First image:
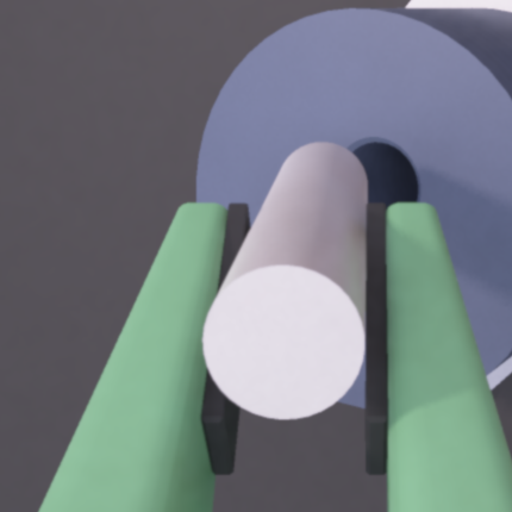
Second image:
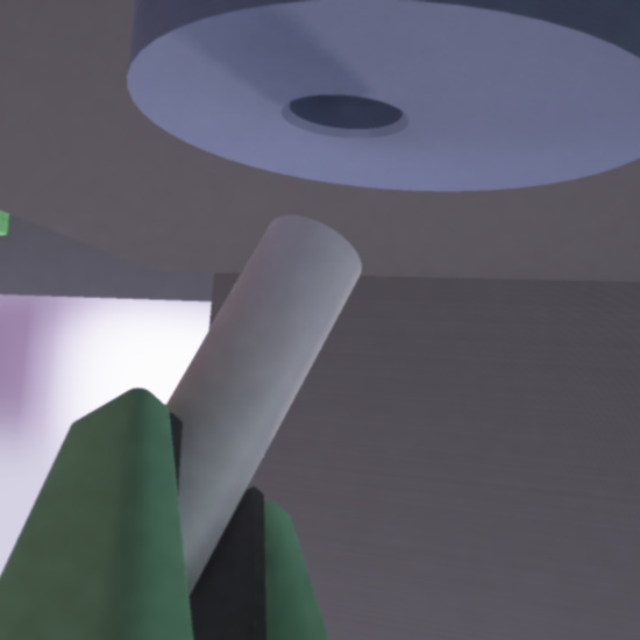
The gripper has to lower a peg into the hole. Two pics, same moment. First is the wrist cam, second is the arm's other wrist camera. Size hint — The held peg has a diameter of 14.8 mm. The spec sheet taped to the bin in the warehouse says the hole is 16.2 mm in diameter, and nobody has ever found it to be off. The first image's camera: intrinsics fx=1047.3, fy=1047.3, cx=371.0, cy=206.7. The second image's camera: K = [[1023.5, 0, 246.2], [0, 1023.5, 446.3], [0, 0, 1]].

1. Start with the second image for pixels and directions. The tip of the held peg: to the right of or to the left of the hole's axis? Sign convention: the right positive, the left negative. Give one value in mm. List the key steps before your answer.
Tip at [314, 250], hole at [344, 117]
Gap along the axis ≈ 18.8 mm
Pushed straight in, it lands at [327, 120]
Its miss has a component of 16.4 px to the left
Scale that way ≈ 7.03 px/mm
Offset = 16.4 / 7.03 = 2.3 mm
Final answer: -2.3
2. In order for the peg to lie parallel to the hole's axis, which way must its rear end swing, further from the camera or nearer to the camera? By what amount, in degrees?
22 degrees further
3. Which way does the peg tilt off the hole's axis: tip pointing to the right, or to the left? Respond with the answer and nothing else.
Right
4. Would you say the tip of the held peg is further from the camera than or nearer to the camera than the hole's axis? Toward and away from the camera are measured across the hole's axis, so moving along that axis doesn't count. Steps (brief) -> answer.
The second image: tip at [314, 250], hole at [344, 117]
The first image: tip at [322, 186], hole at [376, 186]
Let g be the gap along the axis, d the offset away from the second image's camera, and s the offset to the right in the second image
s ≈ -2.3 mm
In the second image it looks 18.5 mm out along the axis: 0.95 g + 0.31 d = 18.5
In the first image it looks -2.7 mm across the axis (down is positive): -0.91 d + 0.41 s = -2.7
Solving: g = 18.8 mm, d = 1.9 mm
Final answer: Further
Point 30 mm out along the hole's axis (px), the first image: [282, 215]
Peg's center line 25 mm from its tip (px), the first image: [314, 219]
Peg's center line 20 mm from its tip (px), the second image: [251, 362]
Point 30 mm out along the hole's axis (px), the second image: [322, 328]
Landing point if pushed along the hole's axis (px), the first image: [378, 170]
